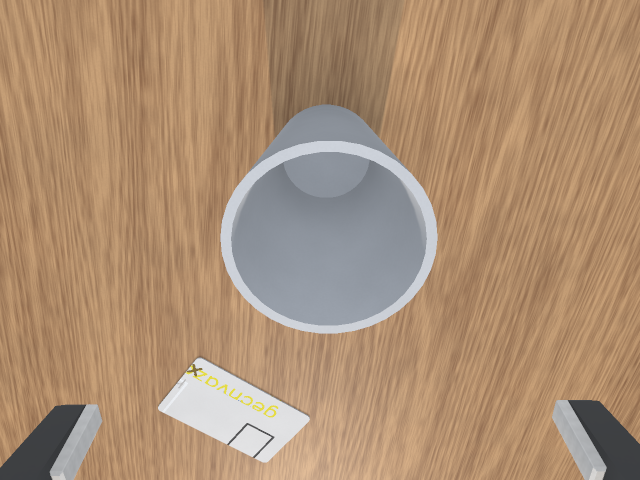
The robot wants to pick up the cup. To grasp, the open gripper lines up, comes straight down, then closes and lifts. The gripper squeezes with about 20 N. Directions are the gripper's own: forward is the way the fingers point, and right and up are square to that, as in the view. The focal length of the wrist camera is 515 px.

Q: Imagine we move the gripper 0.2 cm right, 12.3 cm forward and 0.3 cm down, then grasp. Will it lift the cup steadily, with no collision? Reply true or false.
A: true

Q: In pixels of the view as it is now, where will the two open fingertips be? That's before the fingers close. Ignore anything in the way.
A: (222, 188) and (433, 186)

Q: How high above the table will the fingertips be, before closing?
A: 5.5 cm

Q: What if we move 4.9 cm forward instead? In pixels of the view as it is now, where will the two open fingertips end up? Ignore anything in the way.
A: (169, 277) and (481, 274)

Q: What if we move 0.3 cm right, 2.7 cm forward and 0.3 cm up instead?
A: (154, 313) and (521, 309)

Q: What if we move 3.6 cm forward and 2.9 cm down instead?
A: (170, 390) and (479, 387)

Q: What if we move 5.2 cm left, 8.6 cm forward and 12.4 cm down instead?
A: (116, 472) and (306, 470)
